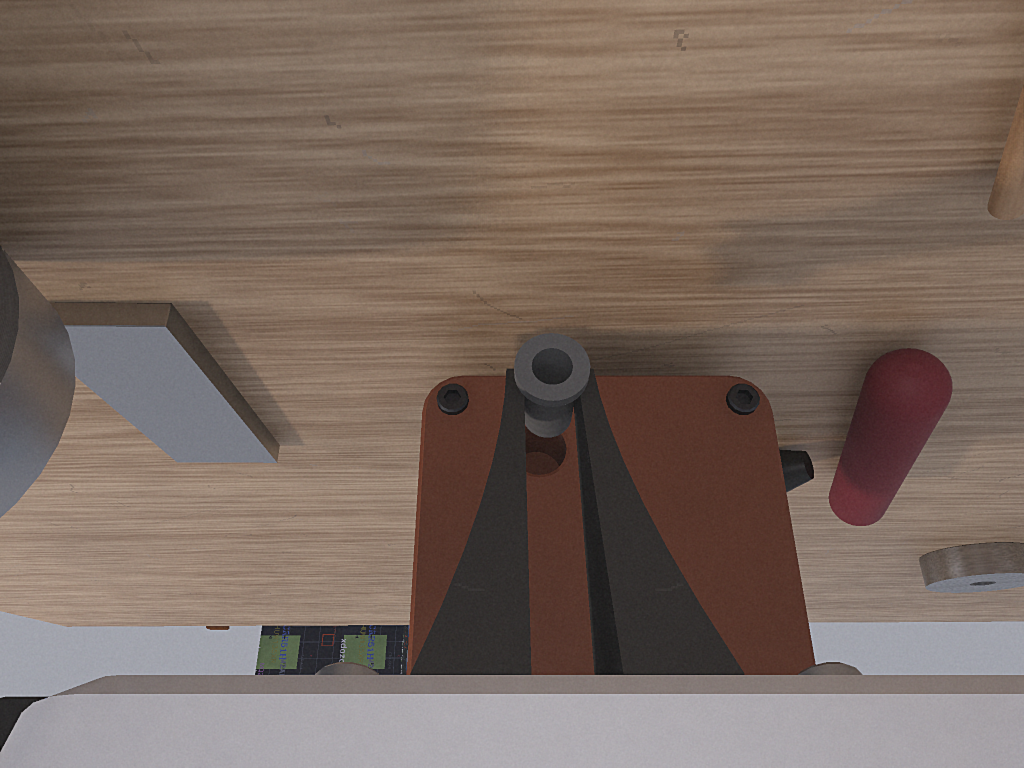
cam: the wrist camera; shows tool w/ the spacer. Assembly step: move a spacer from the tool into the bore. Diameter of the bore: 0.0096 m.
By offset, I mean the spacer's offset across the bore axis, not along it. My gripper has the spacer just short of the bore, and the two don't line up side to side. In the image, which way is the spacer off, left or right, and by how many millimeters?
Right, 0.9 mm
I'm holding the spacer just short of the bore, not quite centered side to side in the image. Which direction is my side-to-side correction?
Leftward.
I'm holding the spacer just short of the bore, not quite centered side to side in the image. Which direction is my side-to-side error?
Rightward.
